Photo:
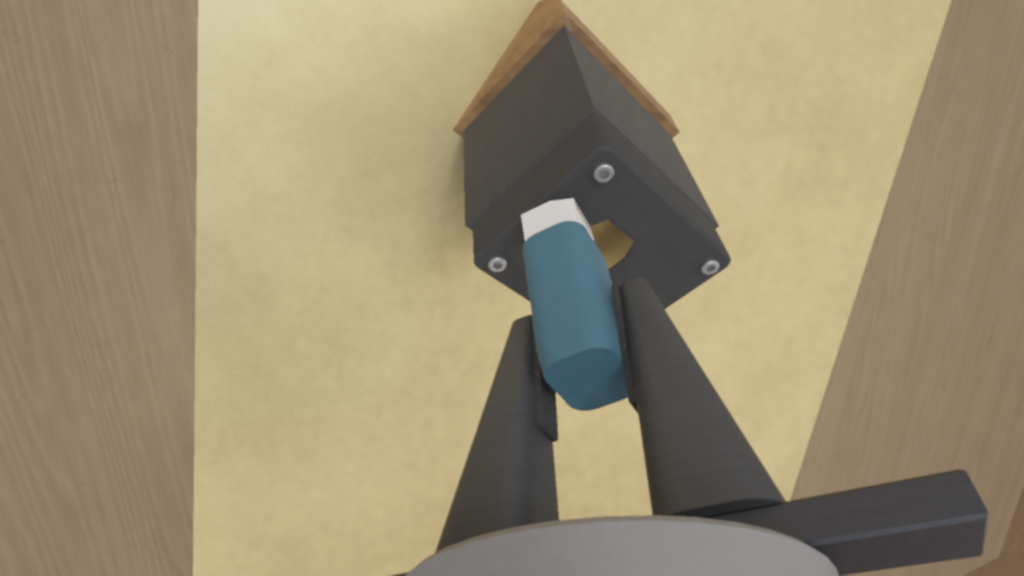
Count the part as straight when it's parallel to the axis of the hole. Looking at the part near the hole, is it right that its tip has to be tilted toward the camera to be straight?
No

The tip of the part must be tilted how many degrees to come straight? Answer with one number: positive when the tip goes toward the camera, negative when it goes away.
-3°

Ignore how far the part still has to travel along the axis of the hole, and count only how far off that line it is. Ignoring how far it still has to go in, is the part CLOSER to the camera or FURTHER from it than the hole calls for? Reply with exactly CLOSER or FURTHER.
CLOSER

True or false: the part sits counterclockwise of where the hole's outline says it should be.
False.

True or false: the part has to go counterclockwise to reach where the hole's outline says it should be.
True.

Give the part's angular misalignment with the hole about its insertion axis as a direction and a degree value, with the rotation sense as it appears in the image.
clockwise 18 deg

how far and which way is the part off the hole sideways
9.3 mm left

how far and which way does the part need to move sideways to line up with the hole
9.3 mm right
